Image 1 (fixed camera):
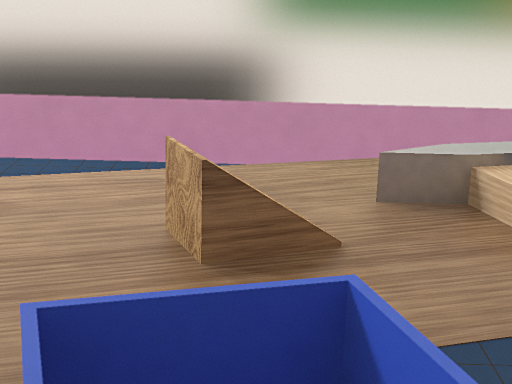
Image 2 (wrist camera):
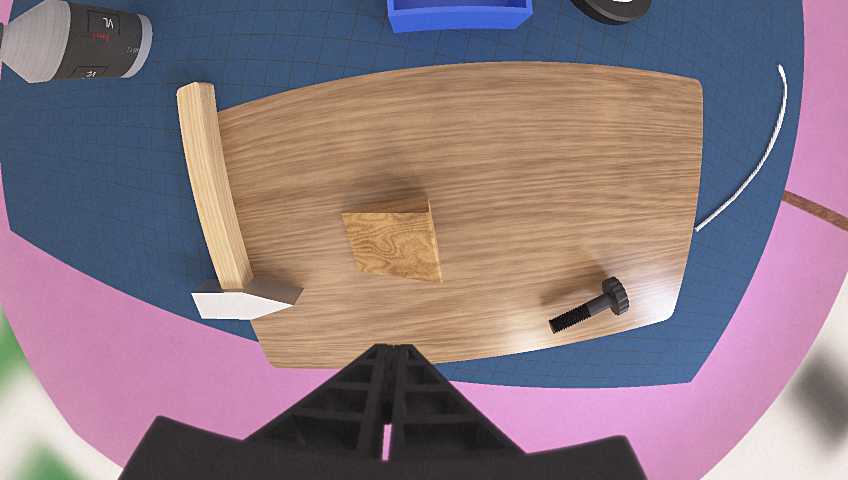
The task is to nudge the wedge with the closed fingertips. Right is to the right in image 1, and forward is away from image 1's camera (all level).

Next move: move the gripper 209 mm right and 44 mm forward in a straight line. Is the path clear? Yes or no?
Yes
